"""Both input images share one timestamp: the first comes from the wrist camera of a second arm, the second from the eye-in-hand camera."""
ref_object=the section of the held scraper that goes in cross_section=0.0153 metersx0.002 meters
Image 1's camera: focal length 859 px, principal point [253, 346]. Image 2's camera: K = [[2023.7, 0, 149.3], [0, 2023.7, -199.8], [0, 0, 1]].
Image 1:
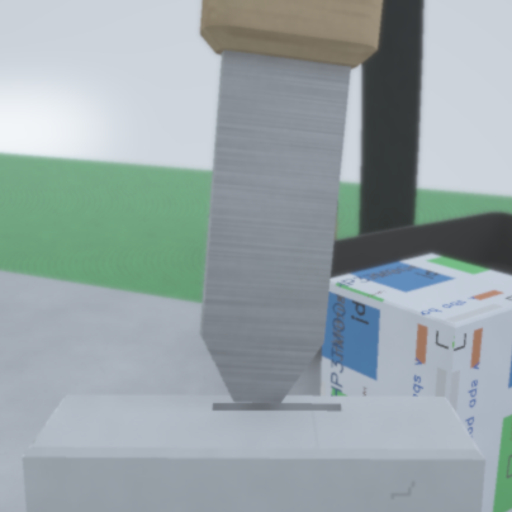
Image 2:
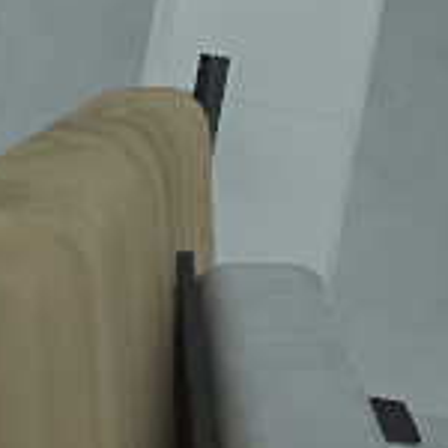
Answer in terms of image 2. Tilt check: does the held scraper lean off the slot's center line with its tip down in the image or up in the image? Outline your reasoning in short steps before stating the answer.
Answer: Tip at [191, 169]
50 mm back along its center line: [138, 248]
If it were straight, that would be at [215, 327]
The difference has a component of 76.8 px up in the image
At about 14.82 px/mm, that's 76.8 / 14.82 = 5.2 mm
Its tail end leans asin(5.2 / 50) = 6° that way, so its tip points down in the image
Answer: down
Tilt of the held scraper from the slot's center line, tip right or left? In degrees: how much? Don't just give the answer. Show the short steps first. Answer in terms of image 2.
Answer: Tip at [191, 169]
50 mm back along its center line: [138, 248]
If it were straight, that would be at [215, 327]
The difference has a component of 76.8 px left
At about 14.93 px/mm, that's 76.8 / 14.93 = 5.1 mm
Its tail end leans asin(5.1 / 50) = 6° that way, so its tip points right
Answer: right, 6°
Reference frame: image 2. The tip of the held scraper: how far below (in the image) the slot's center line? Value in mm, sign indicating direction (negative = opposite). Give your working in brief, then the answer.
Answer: Tip at [191, 169], slot at [199, 141]
Gap along the axis ≈ 0.5 mm
Pushed straight in, it lands at [191, 168]
Its miss has a component of 26.4 px down in the image
Scale that way ≈ 10.83 px/mm
Offset = 26.4 / 10.83 = 2.4 mm
Answer: +2.4
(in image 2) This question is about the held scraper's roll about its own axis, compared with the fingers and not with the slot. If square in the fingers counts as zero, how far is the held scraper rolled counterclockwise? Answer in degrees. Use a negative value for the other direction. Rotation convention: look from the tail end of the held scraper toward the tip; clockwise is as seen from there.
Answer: +4
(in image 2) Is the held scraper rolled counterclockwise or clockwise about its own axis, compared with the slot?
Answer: counterclockwise
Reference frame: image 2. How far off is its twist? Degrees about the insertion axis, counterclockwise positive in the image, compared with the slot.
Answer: +13
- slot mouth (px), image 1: [276, 406]
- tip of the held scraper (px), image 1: [256, 401]
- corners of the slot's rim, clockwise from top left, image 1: [212, 402], [340, 403], [342, 411], [211, 410]
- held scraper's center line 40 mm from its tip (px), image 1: [285, 70]
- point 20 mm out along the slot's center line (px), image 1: [278, 246]
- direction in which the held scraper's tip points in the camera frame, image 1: [-0.09, 0.99, 0.15]
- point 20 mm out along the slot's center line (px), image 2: [208, 189]
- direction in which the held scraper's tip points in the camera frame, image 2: [0.09, 0.07, 0.99]
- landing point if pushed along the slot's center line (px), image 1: [256, 405]
